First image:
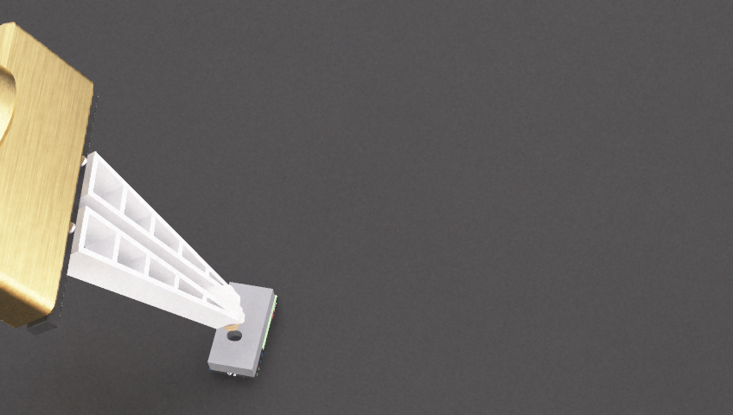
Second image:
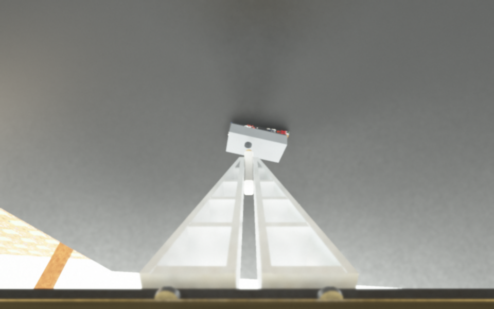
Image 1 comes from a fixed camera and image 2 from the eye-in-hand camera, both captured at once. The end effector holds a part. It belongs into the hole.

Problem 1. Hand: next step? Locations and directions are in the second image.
Tilt the part's rear end 6.1° left and 6.3° to the far side, pivoting on its tip. Roll it 11.1° clockwise, as seen from its rear end. Move the part 1.3 mm left. Then guide it straight in.
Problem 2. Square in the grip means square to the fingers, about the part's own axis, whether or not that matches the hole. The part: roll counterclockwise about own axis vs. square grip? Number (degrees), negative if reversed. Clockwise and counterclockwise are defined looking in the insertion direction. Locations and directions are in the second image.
0.0
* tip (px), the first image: [231, 326]
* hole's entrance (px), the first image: [234, 335]
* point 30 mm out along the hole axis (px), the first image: [225, 309]
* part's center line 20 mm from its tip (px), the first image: [222, 304]
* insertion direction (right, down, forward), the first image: [0.05, 0.48, 0.87]
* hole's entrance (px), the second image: [248, 145]
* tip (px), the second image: [248, 152]
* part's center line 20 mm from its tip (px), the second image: [248, 172]
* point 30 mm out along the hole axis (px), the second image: [242, 177]
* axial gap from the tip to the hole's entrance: 7.4 mm
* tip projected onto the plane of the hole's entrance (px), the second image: [249, 144]
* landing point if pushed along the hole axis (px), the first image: [233, 332]
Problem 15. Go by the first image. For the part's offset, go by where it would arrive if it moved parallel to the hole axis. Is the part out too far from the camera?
Yes
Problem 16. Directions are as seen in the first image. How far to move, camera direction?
1.4 mm toward the camera.
